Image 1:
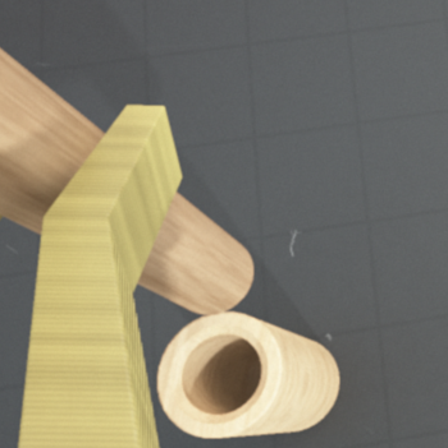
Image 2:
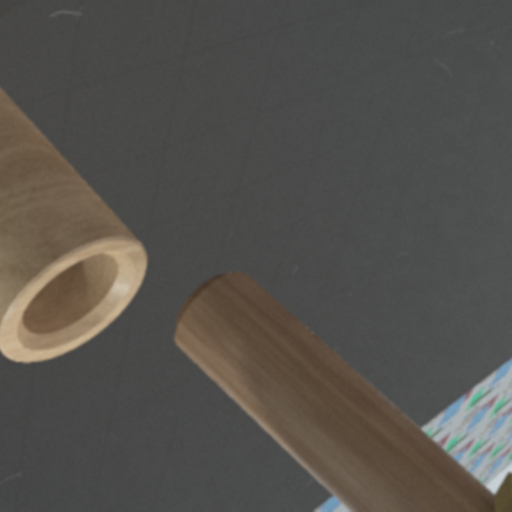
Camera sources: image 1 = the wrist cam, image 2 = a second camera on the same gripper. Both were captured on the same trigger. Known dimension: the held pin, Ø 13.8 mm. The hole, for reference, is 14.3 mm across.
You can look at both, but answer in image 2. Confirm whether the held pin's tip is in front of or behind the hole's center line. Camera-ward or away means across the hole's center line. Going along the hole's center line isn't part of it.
behind
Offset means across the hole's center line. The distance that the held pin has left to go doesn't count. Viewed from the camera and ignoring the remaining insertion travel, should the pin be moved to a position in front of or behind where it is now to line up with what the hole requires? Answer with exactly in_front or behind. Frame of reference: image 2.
in_front
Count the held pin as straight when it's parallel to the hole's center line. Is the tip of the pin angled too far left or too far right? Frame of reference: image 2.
Too far left
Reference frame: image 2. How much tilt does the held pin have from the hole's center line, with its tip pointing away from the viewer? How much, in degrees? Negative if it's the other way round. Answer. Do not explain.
-0.9
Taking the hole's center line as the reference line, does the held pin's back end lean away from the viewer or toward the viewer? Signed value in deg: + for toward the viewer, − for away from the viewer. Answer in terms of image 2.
-0.9
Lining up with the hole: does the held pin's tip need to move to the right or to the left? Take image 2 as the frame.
left
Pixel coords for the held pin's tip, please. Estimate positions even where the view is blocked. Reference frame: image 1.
(217, 277)
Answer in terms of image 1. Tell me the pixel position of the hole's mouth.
(219, 373)
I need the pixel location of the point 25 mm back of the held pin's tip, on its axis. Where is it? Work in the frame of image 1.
(164, 243)
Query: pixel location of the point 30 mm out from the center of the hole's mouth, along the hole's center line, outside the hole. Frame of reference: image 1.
(159, 364)
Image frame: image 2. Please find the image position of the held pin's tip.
(204, 301)
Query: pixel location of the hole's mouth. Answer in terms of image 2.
(78, 301)
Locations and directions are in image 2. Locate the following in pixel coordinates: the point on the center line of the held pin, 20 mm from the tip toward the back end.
(299, 389)
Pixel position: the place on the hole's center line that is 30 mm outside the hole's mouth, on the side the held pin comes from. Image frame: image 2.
(210, 460)
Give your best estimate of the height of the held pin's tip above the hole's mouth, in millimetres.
8
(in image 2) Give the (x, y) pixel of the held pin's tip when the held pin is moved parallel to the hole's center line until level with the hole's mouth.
(173, 267)
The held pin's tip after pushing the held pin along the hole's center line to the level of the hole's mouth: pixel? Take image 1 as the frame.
(229, 283)
